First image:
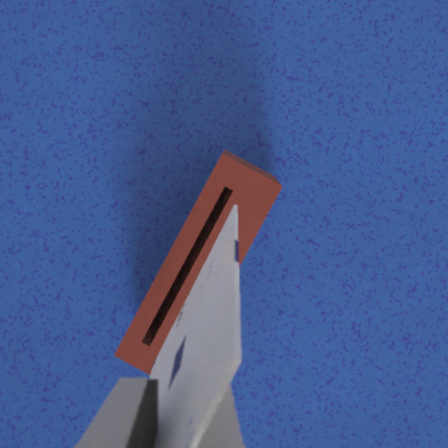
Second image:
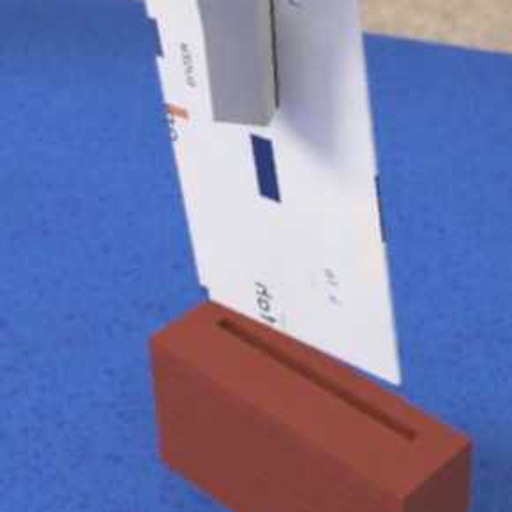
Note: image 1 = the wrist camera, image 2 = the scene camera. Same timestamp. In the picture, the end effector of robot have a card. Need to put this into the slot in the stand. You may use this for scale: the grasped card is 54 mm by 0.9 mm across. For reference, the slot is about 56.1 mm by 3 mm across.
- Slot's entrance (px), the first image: (187, 266)
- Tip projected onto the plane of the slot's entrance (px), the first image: (198, 273)
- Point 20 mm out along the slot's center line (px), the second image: (310, 301)
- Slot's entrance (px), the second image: (312, 376)
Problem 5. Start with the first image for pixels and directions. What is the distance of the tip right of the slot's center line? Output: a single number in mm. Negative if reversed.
4.0
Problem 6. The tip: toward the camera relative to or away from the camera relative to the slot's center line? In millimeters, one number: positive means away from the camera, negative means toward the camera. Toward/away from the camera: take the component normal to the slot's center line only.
1.2
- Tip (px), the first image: (194, 285)
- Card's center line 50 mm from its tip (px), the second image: (264, 129)
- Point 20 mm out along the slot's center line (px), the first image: (180, 284)
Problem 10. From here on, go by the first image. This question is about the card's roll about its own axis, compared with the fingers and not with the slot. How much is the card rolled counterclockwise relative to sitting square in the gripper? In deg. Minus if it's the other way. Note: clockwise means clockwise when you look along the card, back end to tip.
-27
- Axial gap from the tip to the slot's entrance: 12.9 mm
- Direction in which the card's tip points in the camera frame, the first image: [0.01, -0.09, 1.00]
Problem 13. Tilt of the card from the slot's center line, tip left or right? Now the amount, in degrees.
Left, 2 degrees
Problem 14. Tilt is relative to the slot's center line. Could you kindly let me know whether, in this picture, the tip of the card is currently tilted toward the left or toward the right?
The tip is tilted toward the left.
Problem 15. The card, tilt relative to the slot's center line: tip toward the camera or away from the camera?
Toward
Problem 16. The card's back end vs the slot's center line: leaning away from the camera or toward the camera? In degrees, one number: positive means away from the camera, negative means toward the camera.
5
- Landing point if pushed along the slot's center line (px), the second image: (298, 384)
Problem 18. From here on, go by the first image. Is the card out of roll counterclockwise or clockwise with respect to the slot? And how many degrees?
Counterclockwise, 2 degrees
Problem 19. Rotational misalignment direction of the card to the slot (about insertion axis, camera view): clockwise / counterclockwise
counterclockwise
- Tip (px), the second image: (296, 337)
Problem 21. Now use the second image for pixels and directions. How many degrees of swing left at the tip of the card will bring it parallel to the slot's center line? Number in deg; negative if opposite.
6
